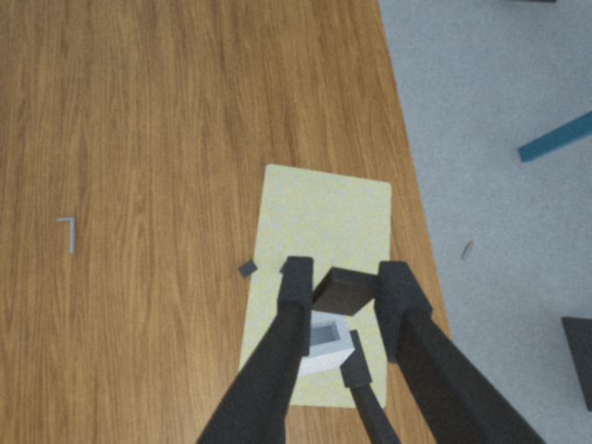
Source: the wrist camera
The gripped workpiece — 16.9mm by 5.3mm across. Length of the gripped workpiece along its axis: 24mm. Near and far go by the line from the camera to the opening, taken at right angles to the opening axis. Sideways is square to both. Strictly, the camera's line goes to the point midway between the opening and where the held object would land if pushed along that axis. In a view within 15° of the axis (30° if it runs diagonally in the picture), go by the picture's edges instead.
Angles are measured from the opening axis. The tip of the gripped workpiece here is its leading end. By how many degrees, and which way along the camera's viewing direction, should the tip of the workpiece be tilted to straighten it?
6° away from the camera
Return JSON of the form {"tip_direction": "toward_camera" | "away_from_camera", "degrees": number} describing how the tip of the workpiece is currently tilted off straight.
{"tip_direction": "toward_camera", "degrees": 6}
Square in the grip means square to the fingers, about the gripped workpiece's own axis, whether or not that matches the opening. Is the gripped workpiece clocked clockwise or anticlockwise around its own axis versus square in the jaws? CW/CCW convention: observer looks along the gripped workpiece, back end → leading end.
anticlockwise
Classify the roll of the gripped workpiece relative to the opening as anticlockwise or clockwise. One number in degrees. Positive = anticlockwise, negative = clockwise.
-15
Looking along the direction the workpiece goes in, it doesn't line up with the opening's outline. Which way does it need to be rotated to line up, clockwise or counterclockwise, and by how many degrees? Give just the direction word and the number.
counterclockwise 15
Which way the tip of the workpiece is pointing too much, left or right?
It points too much to the left.
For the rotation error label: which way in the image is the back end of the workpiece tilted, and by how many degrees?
Right, 10°
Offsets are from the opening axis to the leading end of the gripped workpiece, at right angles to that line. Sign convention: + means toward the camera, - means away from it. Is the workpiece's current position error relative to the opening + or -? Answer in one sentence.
The error is -.
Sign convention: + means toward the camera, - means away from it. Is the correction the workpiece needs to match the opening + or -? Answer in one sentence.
The correction is +.
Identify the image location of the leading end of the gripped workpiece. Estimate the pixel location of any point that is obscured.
(330, 307)
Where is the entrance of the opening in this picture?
(314, 333)
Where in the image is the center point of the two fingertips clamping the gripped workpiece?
(344, 283)
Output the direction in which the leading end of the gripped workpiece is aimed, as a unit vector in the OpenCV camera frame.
[-0.27, 0.60, 0.75]
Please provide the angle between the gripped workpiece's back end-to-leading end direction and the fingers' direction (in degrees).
62
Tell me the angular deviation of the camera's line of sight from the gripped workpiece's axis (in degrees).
32
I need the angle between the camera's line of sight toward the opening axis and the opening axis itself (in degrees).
19
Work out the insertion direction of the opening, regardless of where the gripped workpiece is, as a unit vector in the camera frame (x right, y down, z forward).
[-0.08, 0.61, 0.79]
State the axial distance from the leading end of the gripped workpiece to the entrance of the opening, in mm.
28.7
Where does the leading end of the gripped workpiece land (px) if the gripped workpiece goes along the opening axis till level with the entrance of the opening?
(319, 331)
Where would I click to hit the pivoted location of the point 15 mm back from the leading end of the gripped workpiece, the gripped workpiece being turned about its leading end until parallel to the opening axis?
(338, 289)
